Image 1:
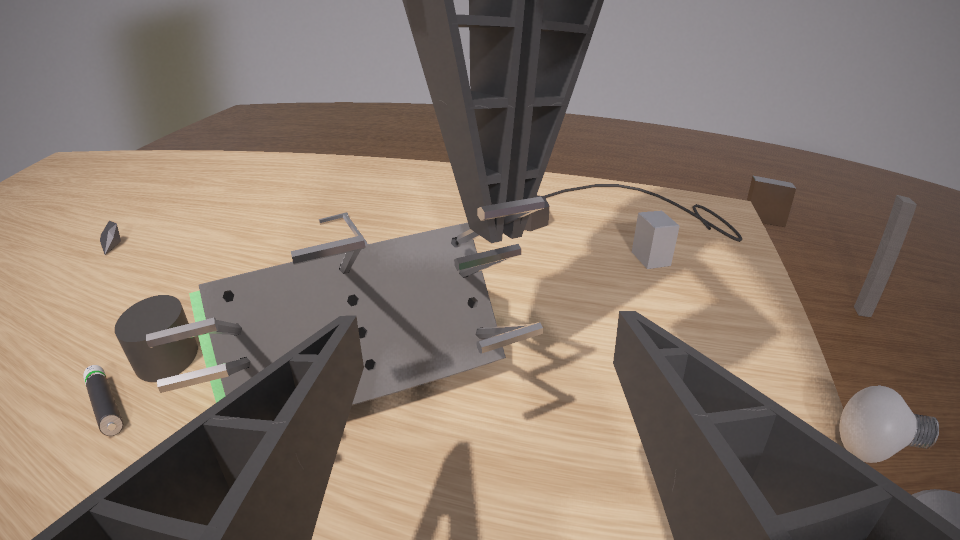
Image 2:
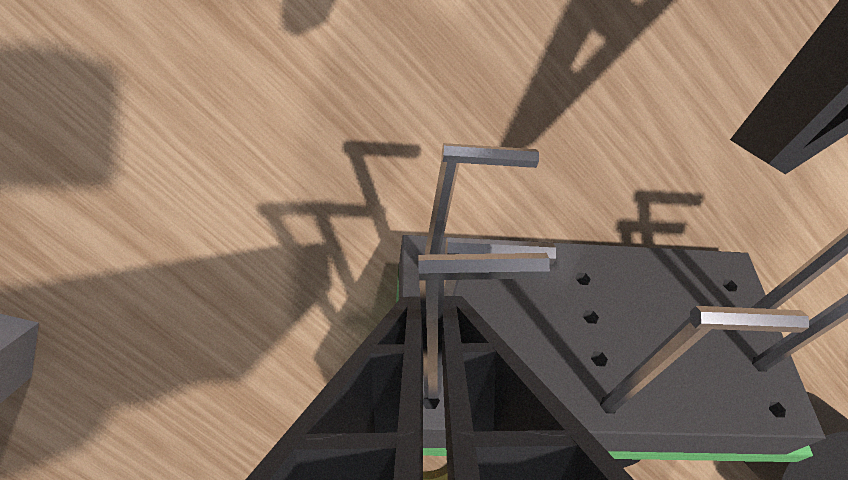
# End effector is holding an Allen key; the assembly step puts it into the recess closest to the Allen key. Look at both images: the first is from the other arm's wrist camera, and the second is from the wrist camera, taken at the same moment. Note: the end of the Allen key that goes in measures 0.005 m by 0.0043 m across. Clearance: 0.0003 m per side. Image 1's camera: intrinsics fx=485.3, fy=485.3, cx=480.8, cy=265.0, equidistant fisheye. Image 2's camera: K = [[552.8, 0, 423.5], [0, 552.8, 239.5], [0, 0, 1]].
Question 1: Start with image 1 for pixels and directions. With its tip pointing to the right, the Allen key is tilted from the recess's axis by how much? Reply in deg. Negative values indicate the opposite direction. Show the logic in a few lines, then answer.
Tip at (461, 239)
50 mm back along its center line: (514, 213)
If it were straight, that would be at (501, 213)
The difference has a component of 14.4 px to the right
At about 2.45 px/mm, that's 14.4 / 2.45 = 5.9 mm
Its tail end leans asin(5.9 / 50) = 7° that way, so its tip points to the left
=> -7

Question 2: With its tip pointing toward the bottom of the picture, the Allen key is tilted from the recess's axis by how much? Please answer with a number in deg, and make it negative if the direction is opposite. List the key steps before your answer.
Tip at (461, 239)
50 mm back along its center line: (514, 213)
If it were straight, that would be at (501, 213)
The difference has a component of 1.2 px toward the top of the picture
At about 2.55 px/mm, that's 1.2 / 2.55 = 0.5 mm
Its tail end leans asin(0.5 / 50) = 1° that way, so its tip points toward the bottom of the picture
=> +1
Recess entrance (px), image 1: (456, 242)
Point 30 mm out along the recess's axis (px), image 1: (476, 228)
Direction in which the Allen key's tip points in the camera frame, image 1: [-0.45, 0.15, 0.88]
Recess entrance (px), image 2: (430, 400)
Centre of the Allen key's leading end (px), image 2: (432, 391)
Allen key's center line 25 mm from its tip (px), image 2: (432, 354)
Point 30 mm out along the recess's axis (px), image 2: (443, 360)
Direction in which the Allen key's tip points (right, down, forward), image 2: [0.02, 0.60, 0.80]
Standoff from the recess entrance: 7.2 mm
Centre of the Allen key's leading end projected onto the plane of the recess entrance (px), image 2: (430, 400)
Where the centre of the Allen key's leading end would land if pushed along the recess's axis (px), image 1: (456, 242)

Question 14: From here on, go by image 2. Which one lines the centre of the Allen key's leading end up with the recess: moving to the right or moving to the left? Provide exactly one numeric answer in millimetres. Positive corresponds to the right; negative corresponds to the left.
+0.1
